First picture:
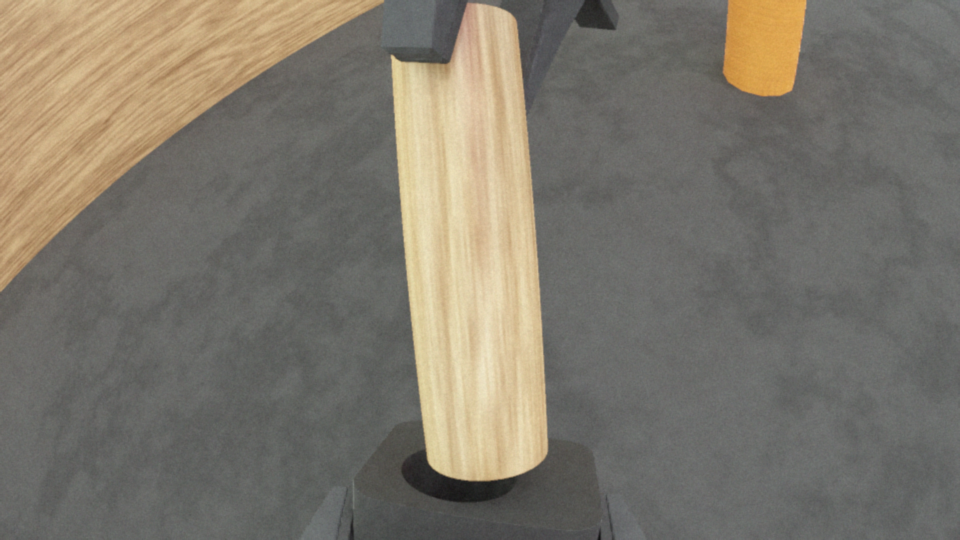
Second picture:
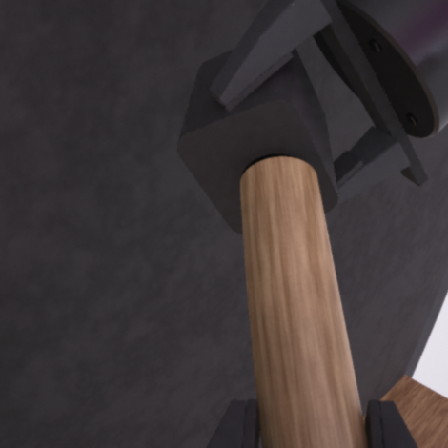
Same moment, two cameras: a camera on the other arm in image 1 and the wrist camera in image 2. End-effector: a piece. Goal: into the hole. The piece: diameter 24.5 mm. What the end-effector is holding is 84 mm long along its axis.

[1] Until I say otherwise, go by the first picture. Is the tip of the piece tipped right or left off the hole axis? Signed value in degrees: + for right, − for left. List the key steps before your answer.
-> Tip at [487, 451]
50 mm back along its center line: [467, 202]
If it were straight, that would be at [514, 202]
The difference has a component of 46.9 px left
At about 5.37 px/mm, that's 46.9 / 5.37 = 8.7 mm
Its rear end leans asin(8.7 / 50) = 10° that way, so its tip points right
So: 10
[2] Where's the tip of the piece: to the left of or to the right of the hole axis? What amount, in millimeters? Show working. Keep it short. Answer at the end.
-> Tip at [487, 451], hole at [459, 471]
Gap along the axis ≈ 7.4 mm
Pushed straight in, it lands at [483, 482]
Its miss has a component of 25.3 px right
Scale that way ≈ 4.71 px/mm
Offset = 25.3 / 4.71 = 5.4 mm
So: 5.4 mm right
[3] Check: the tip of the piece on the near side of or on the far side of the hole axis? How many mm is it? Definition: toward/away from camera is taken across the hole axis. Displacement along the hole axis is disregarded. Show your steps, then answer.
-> The first picture: tip at [487, 451], hole at [459, 471]
The second picture: tip at [278, 183], hole at [277, 183]
Let g be the gap along the axis, d the offset away from the first picture's camera, and s the offset to the right in the first picture
s ≈ 5.4 mm
In the first picture it looks 4.8 mm out along the axis: 0.87 g + 0.49 d - 0.01 s = 4.8
In the second picture it looks 0.4 mm across the axis (right is positive): -0.88 d - 0.48 s = 0.4
Solving: g = 7.5 mm, d = -3.4 mm
So: 3.4 mm to the near side
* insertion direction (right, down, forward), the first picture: [-0.10, 0.99, 0.10]
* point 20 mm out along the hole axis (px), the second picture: [278, 226]
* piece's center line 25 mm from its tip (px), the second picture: [287, 250]
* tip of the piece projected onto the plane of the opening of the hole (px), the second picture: [278, 168]
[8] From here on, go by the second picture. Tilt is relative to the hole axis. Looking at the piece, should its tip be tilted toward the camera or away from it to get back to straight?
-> away
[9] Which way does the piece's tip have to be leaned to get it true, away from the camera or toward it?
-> Away
